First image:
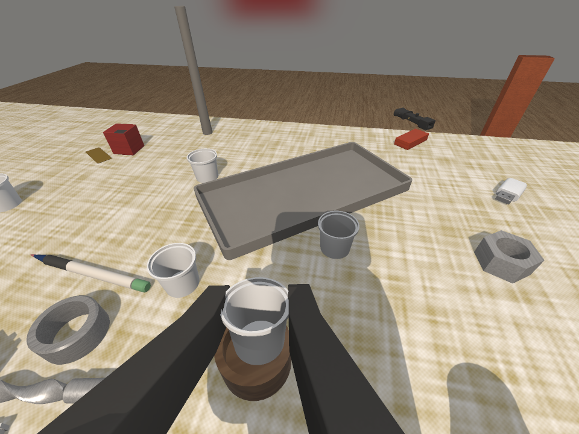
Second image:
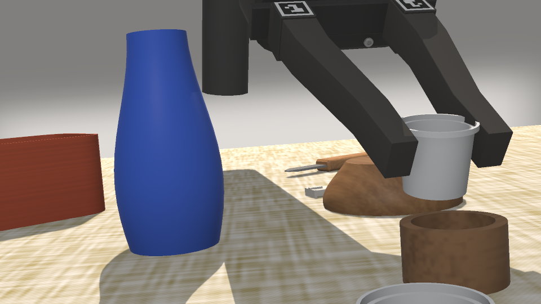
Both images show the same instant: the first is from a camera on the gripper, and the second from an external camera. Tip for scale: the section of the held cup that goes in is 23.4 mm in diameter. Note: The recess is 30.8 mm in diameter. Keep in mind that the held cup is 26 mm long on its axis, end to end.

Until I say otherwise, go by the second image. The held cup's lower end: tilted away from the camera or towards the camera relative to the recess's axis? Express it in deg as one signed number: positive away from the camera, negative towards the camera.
10
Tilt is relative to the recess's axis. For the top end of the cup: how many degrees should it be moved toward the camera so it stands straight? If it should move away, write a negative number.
-10°
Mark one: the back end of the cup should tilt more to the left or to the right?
left
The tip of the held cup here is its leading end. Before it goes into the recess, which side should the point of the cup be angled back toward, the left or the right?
It should be angled back toward the right.
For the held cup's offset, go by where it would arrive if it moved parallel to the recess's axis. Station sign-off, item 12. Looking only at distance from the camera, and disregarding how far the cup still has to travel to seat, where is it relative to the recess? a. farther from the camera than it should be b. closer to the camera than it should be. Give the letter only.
a
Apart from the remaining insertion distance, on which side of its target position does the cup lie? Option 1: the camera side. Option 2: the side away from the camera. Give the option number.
2
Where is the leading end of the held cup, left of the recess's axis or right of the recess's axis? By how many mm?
6.0 mm left
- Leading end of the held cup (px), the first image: (259, 341)
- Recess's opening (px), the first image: (252, 343)
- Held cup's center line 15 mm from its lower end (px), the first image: (257, 319)
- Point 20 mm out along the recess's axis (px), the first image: (248, 324)
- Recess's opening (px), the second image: (452, 220)
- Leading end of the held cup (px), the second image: (434, 189)
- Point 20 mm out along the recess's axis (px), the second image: (449, 168)
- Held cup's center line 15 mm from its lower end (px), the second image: (435, 151)
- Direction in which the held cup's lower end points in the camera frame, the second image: [0.04, 0.96, 0.27]
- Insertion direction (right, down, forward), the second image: [0.07, 0.99, 0.09]
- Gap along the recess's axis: 11.8 mm
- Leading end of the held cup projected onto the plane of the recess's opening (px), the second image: (435, 220)
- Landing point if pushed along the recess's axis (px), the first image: (261, 351)
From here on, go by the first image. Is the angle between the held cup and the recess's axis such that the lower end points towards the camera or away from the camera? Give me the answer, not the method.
Towards
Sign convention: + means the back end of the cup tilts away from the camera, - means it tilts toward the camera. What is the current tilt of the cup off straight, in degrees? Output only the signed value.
+10
